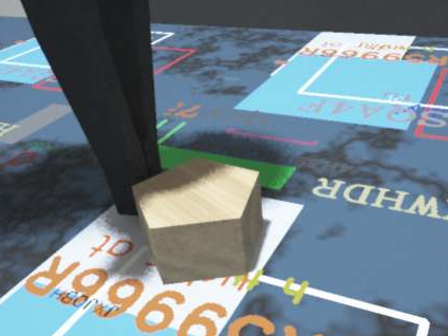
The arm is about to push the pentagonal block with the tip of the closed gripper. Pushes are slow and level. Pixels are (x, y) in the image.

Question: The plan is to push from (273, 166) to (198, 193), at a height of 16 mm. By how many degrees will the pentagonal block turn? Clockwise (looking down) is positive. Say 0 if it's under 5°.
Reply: -18
